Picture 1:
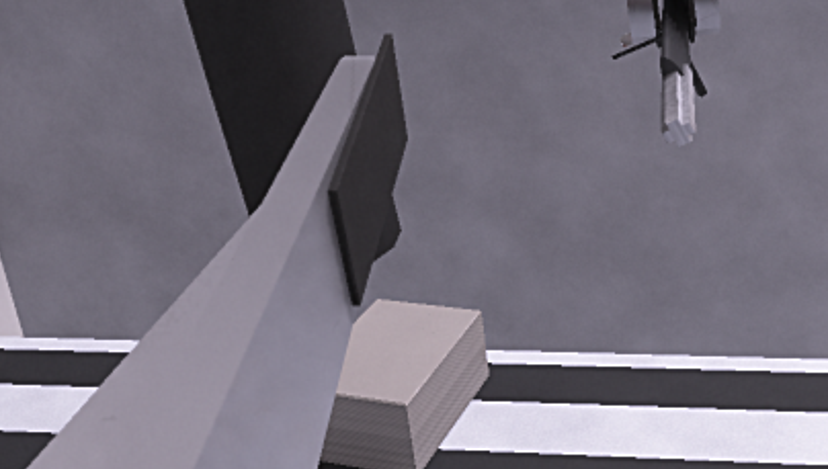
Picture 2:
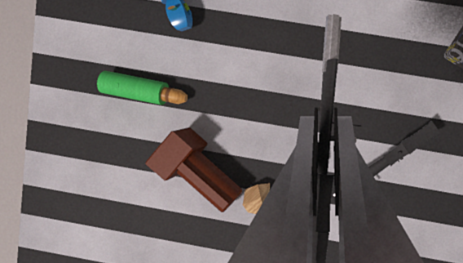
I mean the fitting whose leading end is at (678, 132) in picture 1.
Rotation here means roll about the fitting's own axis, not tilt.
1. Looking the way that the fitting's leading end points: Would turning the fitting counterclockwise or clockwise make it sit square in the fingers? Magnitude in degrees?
counterclockwise, 19°
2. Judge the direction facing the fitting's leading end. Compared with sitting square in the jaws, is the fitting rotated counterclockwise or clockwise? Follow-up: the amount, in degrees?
counterclockwise, 19°
